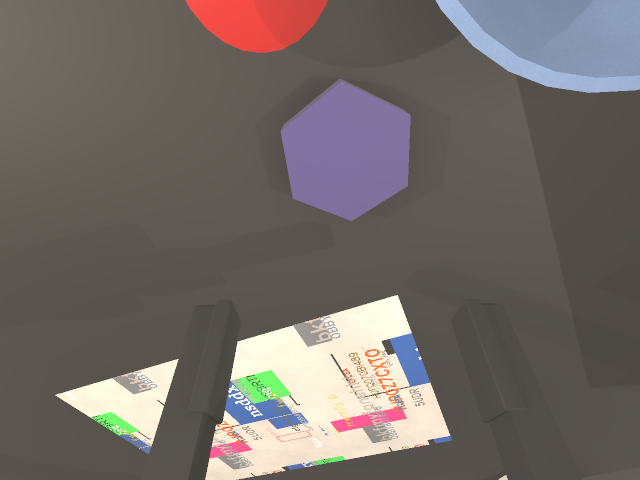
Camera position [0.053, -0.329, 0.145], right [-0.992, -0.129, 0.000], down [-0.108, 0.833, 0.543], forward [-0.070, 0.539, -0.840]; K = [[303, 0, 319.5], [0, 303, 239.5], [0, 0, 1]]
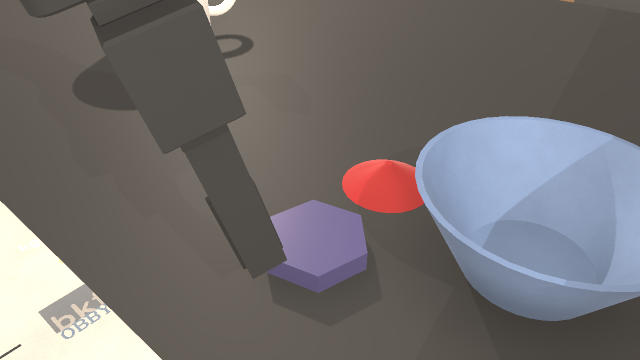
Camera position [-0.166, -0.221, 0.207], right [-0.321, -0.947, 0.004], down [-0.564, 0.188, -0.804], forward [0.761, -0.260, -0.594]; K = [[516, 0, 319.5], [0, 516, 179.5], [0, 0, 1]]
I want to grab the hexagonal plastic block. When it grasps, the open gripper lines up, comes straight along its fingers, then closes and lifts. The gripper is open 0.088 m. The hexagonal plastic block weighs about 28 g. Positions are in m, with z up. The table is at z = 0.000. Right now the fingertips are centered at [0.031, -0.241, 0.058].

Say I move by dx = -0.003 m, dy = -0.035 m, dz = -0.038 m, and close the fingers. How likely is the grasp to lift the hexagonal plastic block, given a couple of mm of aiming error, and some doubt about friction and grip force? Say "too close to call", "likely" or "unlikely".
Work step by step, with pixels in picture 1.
Open fingertips: [263, 193] and [461, 191]
Their height above the table: 0.020 m
Way in: clear.
Between the pads: nothing. They close 0.006 m short of it.
Answer: unlikely

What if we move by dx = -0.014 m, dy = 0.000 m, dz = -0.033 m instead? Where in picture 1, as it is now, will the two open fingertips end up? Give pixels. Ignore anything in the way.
[281, 265] and [459, 264]

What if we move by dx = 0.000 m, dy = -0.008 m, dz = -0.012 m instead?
[243, 276] and [453, 274]

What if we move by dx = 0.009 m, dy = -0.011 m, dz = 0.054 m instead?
[144, 448] and [526, 446]
